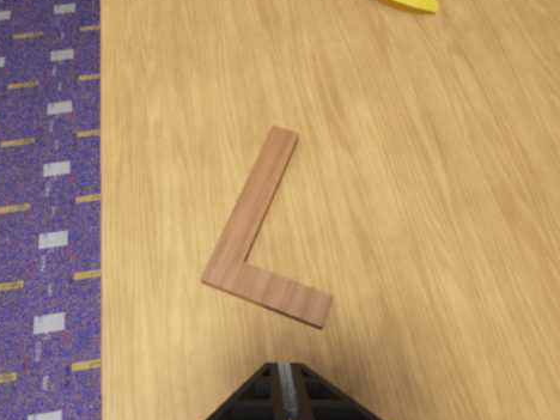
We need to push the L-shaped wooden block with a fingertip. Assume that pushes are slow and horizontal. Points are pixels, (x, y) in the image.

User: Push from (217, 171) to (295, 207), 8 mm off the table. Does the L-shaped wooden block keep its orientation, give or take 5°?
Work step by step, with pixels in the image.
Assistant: In the image, it goes mostly right.
The center of mass is at (261, 231).
The push's line passes above the center of mass.
Pushing right, above the center of mass, turns it clockwise.
Answer: No.
